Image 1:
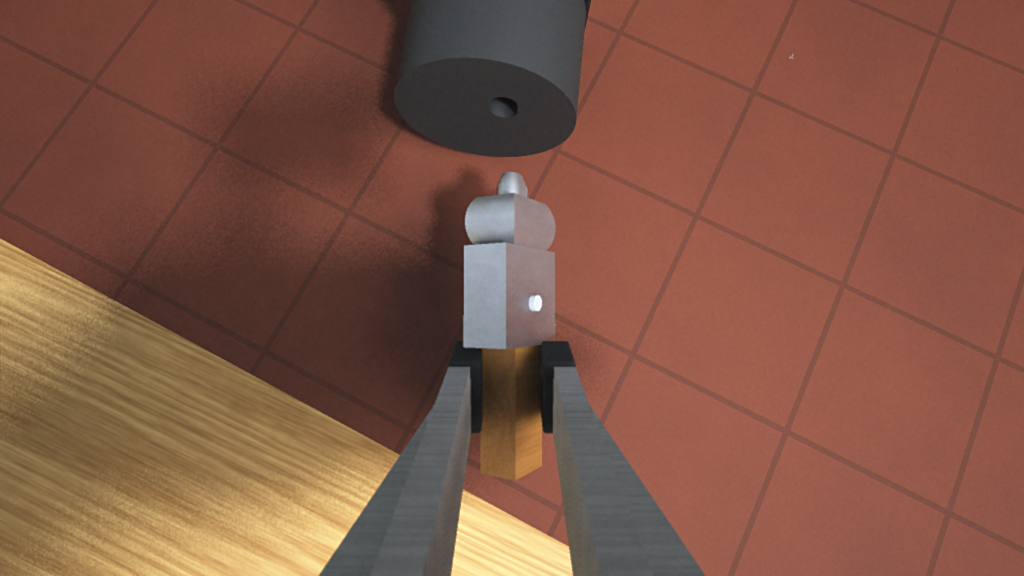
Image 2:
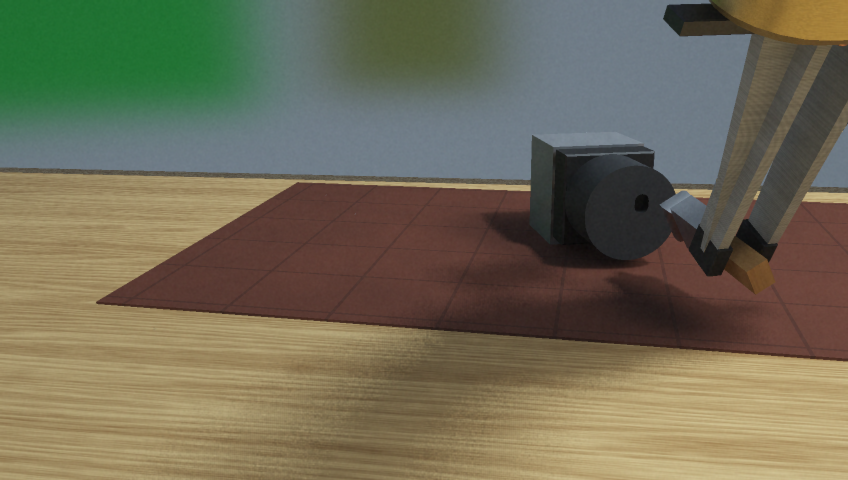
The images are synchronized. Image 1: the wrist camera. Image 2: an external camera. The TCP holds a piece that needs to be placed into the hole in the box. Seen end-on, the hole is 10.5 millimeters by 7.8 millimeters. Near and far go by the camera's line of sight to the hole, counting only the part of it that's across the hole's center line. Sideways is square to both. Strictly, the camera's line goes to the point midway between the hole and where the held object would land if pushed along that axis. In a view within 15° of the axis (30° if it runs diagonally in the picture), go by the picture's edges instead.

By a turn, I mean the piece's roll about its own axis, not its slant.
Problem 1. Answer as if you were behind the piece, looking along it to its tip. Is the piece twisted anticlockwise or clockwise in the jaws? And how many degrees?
31° anticlockwise
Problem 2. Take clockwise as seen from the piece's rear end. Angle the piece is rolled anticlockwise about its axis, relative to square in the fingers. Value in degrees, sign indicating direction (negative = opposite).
31
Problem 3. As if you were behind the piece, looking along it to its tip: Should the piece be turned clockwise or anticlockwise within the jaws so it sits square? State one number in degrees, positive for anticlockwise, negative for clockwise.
-31
